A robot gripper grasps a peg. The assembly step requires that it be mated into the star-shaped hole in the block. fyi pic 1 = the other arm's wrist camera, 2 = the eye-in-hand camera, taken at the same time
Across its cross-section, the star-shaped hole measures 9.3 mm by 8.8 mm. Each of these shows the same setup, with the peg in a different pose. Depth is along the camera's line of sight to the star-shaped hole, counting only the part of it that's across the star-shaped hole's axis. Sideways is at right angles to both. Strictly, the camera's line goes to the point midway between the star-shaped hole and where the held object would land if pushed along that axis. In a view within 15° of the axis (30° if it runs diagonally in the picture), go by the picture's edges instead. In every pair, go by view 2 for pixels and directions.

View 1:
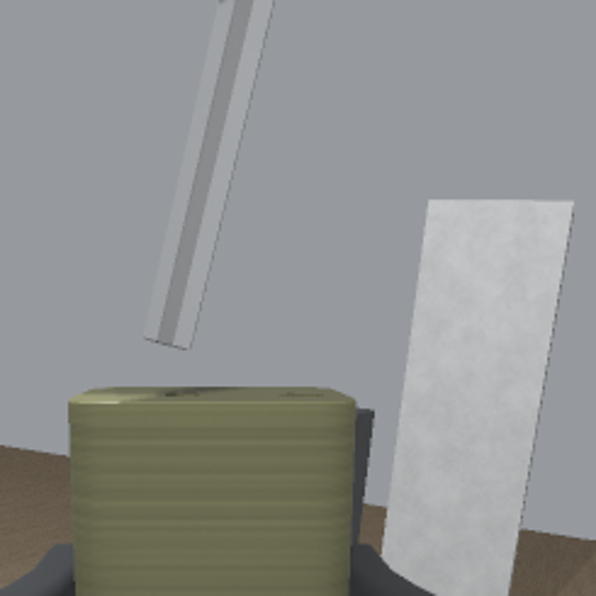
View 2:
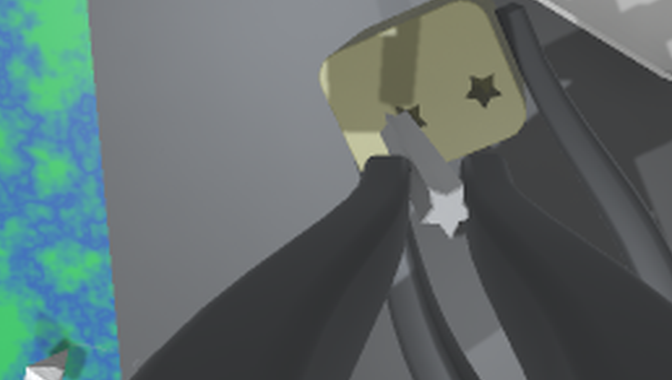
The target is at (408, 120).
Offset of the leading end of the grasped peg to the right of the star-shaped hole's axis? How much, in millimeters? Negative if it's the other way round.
-2
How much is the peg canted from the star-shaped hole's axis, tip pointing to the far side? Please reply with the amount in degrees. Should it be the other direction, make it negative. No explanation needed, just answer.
+11
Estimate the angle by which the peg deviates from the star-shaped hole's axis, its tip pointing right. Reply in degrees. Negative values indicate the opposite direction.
-9

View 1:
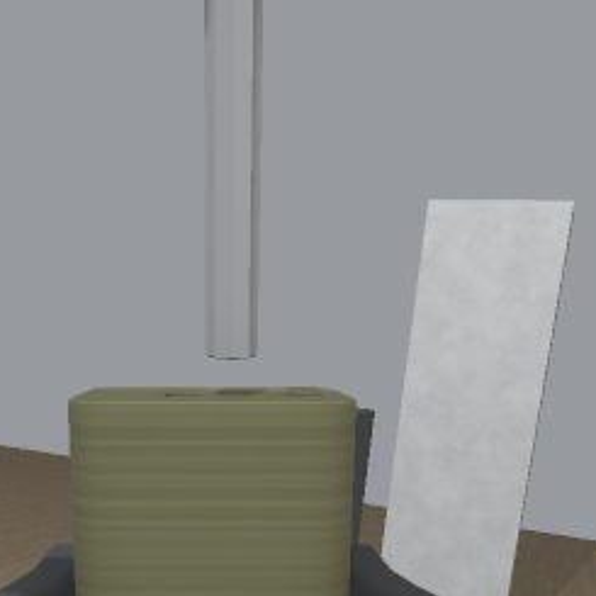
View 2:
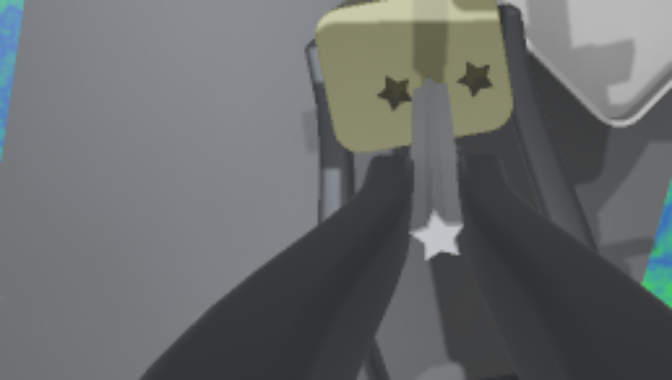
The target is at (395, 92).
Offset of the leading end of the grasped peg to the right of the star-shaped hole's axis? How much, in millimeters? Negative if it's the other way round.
+9
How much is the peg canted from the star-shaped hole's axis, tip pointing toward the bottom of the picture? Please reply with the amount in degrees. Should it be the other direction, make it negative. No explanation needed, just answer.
-6
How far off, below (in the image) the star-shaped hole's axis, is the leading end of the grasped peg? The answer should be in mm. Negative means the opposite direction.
-1
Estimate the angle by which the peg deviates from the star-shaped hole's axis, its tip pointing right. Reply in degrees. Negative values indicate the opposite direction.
-1

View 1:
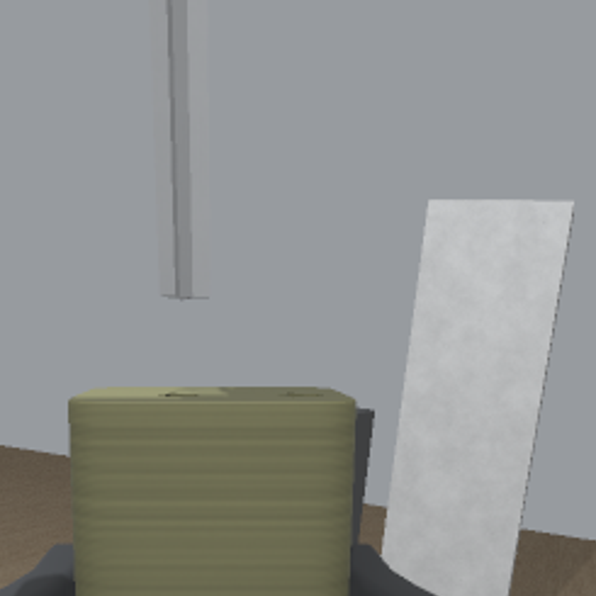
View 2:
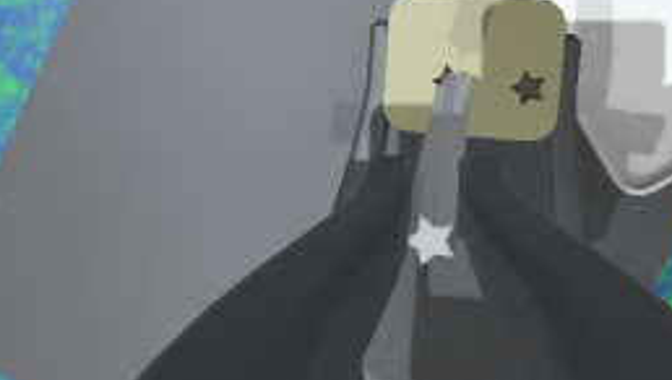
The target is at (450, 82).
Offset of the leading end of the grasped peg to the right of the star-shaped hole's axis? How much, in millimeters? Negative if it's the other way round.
+2
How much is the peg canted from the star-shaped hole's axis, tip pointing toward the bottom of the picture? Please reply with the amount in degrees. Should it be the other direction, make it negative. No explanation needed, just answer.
-11
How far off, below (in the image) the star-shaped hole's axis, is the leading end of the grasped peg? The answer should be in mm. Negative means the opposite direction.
0
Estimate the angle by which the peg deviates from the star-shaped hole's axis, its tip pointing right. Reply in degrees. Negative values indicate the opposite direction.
+1
